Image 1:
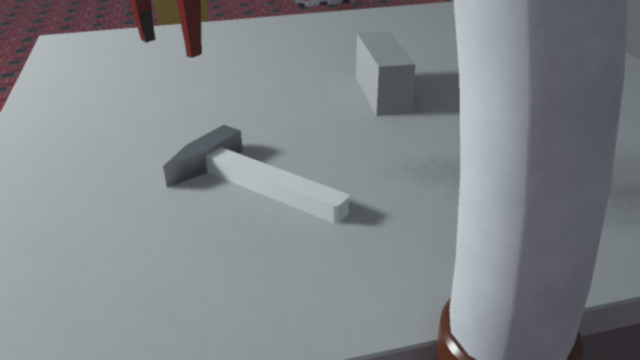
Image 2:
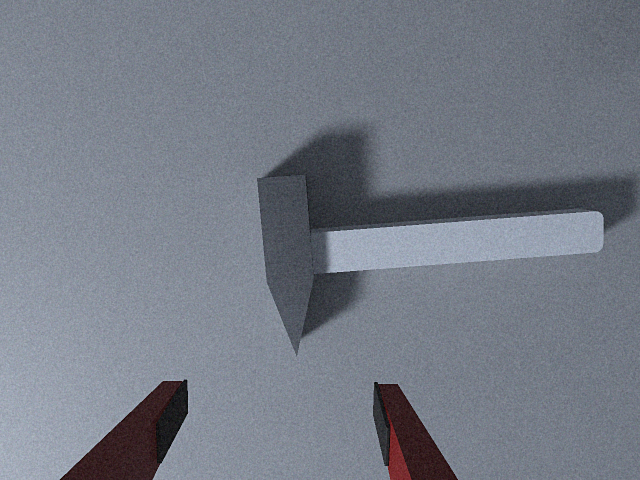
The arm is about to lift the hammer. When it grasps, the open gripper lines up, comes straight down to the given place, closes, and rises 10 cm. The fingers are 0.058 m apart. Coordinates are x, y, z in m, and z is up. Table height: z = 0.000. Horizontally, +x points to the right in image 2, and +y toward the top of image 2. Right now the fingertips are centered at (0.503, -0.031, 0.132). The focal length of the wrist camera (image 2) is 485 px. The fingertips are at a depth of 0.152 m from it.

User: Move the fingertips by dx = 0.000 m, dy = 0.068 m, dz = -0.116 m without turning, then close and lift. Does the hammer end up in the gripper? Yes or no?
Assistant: Yes
